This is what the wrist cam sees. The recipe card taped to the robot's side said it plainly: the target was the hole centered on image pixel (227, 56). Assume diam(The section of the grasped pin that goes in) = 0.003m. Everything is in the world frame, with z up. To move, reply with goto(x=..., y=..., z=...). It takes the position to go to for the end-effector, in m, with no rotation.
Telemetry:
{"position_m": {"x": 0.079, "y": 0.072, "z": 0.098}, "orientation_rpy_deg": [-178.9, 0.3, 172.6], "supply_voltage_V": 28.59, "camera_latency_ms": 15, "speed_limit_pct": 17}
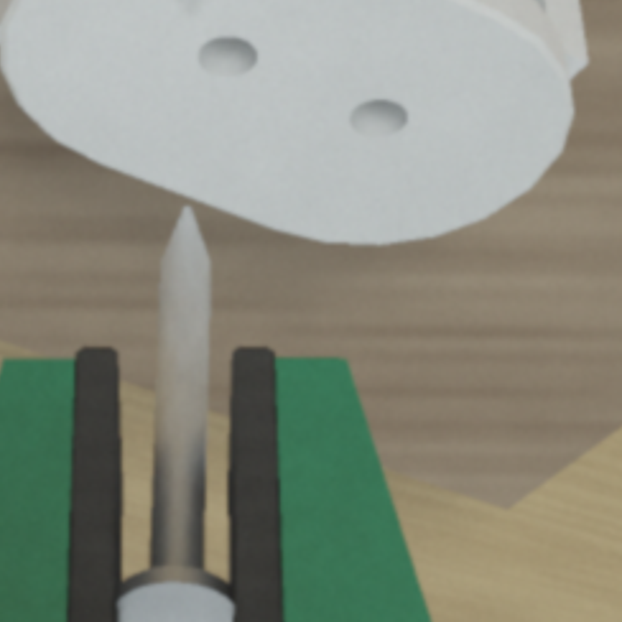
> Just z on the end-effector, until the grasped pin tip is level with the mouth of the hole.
goto(x=0.079, y=0.072, z=0.089)
